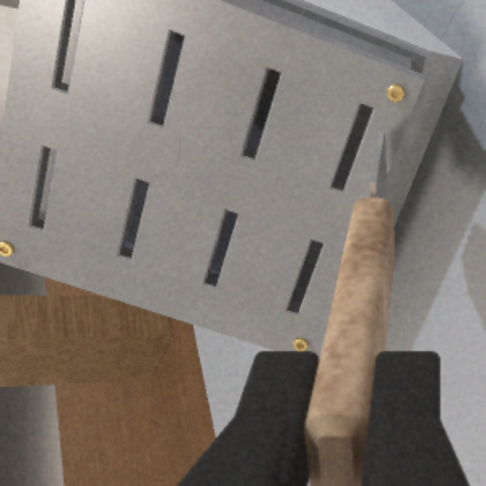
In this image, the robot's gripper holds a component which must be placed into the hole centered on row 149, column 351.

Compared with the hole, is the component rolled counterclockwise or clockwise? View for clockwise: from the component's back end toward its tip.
counterclockwise
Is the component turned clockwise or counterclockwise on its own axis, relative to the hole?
counterclockwise
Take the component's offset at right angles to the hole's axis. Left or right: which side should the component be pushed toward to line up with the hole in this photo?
left
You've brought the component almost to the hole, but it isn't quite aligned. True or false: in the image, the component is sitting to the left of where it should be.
False
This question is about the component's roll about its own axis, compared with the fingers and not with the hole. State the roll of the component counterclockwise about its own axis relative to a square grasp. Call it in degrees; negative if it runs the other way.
0.0
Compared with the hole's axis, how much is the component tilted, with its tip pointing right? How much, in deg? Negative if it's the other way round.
-0.8
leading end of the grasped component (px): [385, 163]
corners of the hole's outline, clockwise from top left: [361, 104], [373, 108], [342, 192], [330, 187]
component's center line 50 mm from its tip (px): [371, 254]
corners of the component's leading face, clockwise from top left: [383, 138], [385, 138], [387, 187], [384, 187]
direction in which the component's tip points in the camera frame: [0.00, -0.47, 0.88]
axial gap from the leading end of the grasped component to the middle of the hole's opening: 2 mm
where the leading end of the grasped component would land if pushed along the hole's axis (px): [385, 159]
